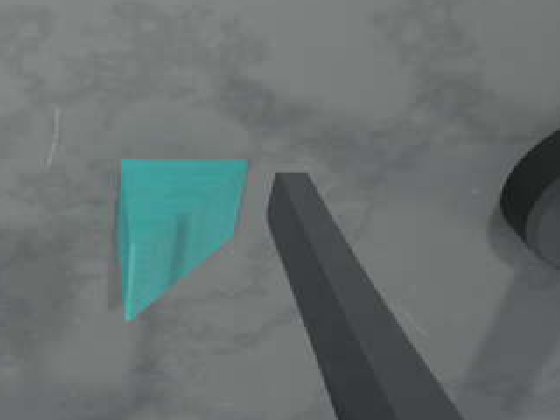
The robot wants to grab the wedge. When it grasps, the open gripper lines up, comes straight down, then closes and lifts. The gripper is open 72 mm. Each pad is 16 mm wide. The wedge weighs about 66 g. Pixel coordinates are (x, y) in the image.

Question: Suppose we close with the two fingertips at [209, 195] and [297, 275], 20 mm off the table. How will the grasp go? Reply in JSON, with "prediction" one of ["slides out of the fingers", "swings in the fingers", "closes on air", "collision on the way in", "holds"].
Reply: {"prediction": "collision on the way in"}
